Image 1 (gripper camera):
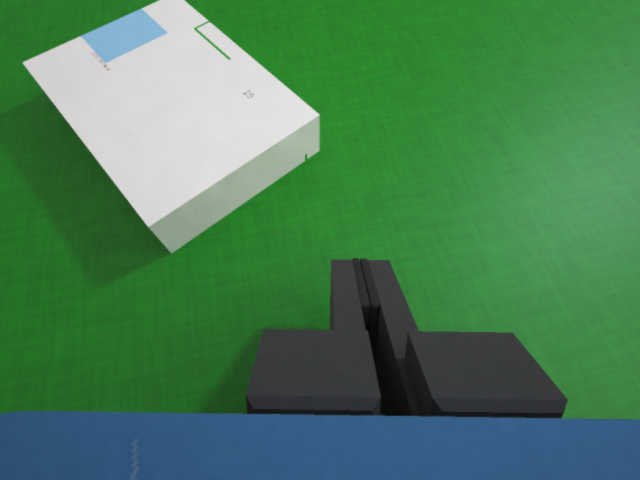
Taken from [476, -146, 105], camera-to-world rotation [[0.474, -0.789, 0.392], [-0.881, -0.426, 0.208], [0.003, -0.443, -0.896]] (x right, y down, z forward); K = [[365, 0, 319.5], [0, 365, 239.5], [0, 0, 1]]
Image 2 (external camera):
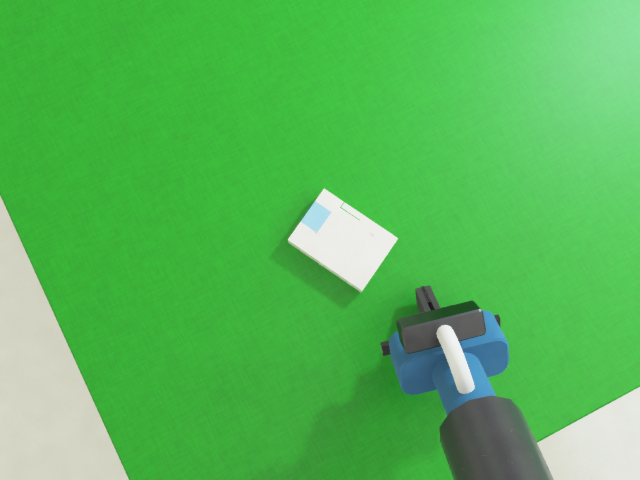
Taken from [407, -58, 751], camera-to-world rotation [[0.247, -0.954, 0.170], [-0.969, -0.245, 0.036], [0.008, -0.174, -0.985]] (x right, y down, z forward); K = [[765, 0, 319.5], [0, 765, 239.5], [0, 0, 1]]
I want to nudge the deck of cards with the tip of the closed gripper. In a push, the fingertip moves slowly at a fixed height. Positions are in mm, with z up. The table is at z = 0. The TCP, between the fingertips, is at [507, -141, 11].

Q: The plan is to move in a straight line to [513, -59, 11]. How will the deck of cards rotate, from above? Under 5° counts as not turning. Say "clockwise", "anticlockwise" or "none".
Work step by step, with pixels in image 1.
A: The push goes from [357, 295] to [135, 165].
In image 1, it goes mostly left.
The center of mass is at [173, 107]. Projected to the push's height, it's at [172, 103].
The push's line passes below the center of mass.
Pushing left, below the center of mass, turns it clockwise.
Answer: clockwise
